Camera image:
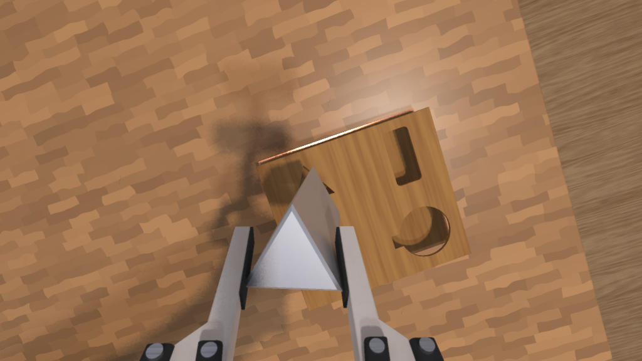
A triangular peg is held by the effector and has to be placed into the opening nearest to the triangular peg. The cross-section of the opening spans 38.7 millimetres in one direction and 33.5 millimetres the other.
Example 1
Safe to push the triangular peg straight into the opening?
Not yet. Tilt the triangular peg's rear end 6.8° right and 2.4° up in the image, pivoting on its tip. Turn it 19.7° counterclockwise, as seen from its rear end. Shift the triangular peg 2.8 mm right and 6.4 mm down in the image. Then slide it straight in.
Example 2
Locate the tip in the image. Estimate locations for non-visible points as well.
[312, 196]
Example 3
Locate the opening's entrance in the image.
[311, 188]
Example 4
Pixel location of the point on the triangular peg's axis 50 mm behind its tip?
[306, 215]
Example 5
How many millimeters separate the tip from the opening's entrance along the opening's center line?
Hard to tell from nearly end-on: probably 72 to 105 mm. A side view would help.
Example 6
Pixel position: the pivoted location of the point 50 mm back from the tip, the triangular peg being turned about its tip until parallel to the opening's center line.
[317, 212]
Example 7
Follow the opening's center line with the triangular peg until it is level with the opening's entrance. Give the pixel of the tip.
[308, 181]
